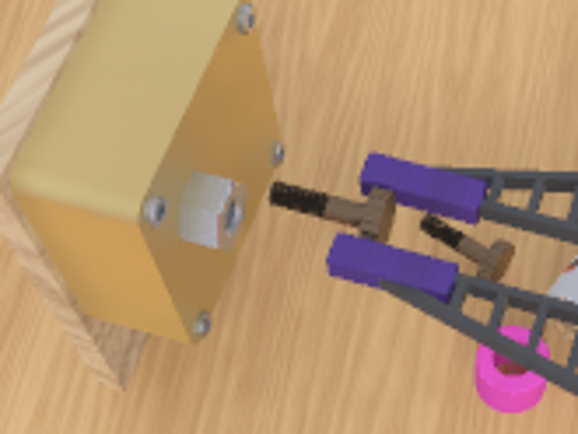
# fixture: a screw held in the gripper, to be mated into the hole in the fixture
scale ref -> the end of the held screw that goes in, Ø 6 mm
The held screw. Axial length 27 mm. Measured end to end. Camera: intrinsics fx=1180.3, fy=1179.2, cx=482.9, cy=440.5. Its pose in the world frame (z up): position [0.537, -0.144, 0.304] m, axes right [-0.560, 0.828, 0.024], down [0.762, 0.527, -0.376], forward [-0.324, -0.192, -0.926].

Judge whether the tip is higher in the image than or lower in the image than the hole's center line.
higher
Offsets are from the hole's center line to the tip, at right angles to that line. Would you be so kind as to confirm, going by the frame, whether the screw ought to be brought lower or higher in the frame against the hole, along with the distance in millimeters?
Lower, 7.6 mm
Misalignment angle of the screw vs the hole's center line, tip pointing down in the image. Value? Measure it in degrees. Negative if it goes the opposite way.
0
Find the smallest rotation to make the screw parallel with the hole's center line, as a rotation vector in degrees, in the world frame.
[0, 0, 0]
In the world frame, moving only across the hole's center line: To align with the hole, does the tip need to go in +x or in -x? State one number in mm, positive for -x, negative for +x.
-8.1
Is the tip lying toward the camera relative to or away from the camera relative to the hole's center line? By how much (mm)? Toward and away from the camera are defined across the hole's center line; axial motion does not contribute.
Hard to tell from this view: somewhere between 0.0 mm and 10.0 mm away. A closer look or another angle would help.
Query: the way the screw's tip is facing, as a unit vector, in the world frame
[0.30, -0.95, 0.00]
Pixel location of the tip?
[273, 192]
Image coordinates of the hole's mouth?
[233, 216]
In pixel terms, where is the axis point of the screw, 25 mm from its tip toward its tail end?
[377, 220]
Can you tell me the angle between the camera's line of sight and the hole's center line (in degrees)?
71 degrees
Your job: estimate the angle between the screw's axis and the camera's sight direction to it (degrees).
72 degrees
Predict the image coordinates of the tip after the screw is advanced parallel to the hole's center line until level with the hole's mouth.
[246, 185]
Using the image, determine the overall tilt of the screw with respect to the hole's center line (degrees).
0 degrees
